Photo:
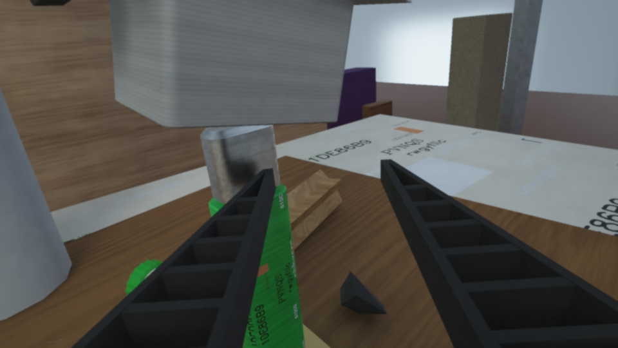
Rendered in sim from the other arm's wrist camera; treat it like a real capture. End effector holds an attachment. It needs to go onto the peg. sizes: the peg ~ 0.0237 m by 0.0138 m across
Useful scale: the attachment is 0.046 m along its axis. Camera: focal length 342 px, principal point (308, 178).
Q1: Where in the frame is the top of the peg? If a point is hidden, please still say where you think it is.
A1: (236, 123)
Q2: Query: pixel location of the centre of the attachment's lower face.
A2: (232, 112)
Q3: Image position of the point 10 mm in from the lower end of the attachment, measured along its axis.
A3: (234, 58)
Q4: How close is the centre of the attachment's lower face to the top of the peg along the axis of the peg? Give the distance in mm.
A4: 12 mm
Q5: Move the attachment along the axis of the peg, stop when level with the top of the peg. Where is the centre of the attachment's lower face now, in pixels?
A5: (242, 169)
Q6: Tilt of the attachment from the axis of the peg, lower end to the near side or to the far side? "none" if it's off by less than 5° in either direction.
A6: none
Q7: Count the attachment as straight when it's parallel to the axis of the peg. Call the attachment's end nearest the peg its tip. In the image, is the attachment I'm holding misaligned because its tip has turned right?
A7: No
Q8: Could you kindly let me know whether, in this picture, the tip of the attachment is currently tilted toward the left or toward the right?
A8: The tip is tilted toward the left.
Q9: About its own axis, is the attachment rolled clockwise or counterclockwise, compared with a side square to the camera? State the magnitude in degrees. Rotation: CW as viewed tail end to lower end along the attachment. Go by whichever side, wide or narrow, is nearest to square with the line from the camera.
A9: 31° counterclockwise
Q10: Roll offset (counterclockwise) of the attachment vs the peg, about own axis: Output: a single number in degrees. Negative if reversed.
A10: 2
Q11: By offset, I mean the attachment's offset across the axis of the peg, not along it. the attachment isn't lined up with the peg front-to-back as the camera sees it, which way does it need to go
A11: back, away from the camera
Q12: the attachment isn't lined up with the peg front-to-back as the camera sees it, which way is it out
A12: forward, toward the camera
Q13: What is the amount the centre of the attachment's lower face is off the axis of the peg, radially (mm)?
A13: 45
